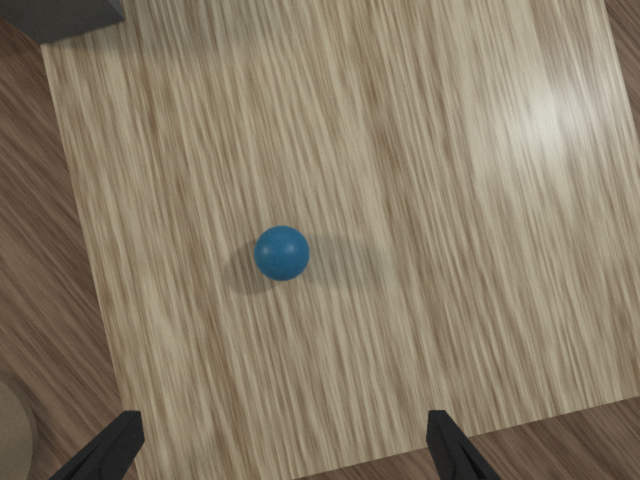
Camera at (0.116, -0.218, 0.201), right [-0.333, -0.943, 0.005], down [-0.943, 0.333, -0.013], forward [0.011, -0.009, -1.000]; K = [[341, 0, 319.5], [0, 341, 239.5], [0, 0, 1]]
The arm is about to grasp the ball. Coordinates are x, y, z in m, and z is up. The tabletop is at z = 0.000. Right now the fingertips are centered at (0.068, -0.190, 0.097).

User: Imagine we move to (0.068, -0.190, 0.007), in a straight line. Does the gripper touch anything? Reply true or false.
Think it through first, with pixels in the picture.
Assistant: Path of the gripper's tip: (285, 425) to (300, 341)
Height above the table: 0.097 m to 0.007 m
Nothing is in the way.
Answer: false
